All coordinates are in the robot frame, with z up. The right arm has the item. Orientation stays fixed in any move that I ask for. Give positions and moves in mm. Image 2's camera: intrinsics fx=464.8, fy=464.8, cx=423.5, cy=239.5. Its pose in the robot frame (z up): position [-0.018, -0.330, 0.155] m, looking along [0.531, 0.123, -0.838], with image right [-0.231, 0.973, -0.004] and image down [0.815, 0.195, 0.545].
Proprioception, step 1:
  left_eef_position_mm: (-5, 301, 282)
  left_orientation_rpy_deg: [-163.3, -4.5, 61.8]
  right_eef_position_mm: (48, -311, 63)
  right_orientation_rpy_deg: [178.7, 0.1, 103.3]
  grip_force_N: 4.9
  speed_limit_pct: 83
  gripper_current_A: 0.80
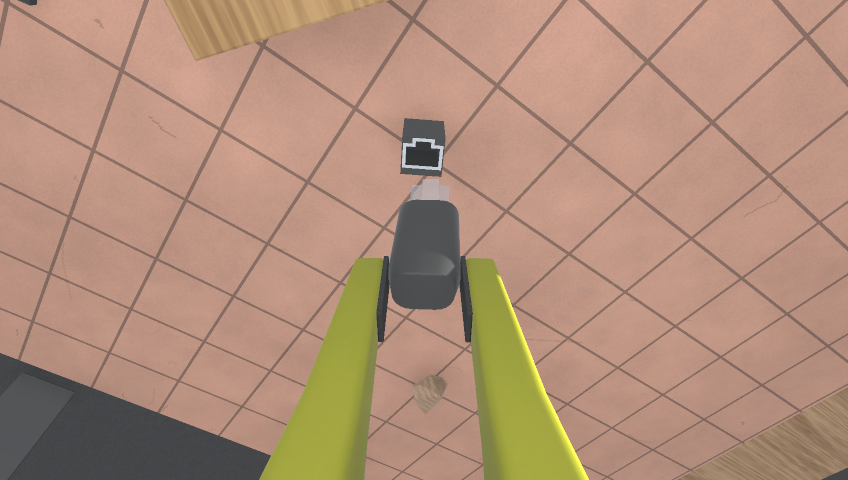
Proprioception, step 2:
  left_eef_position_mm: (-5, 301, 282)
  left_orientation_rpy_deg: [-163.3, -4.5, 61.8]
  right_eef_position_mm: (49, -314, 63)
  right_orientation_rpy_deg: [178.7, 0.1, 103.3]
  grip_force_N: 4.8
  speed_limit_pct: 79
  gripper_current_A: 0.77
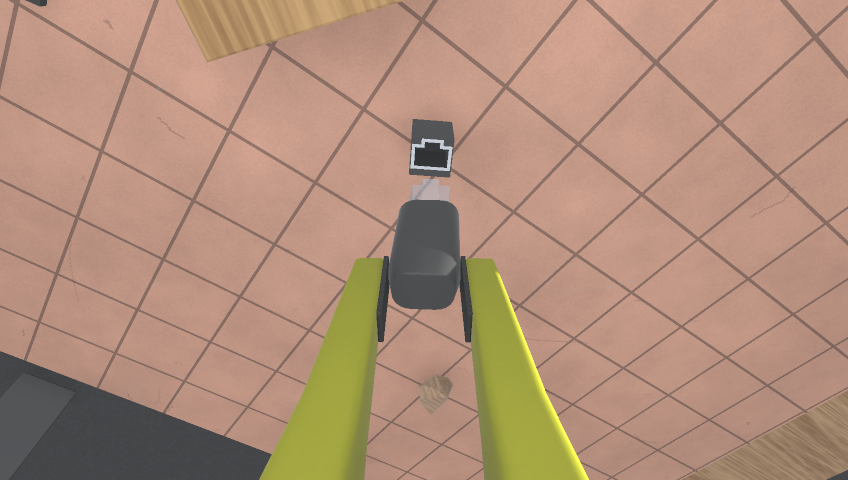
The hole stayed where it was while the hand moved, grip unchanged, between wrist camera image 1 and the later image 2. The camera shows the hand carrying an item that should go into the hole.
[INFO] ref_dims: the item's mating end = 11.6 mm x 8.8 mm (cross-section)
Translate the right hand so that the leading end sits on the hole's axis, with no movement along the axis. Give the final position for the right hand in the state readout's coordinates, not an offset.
(48, -314, 63)

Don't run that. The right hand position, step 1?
(48, -311, 63)

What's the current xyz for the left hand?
(-5, 301, 282)
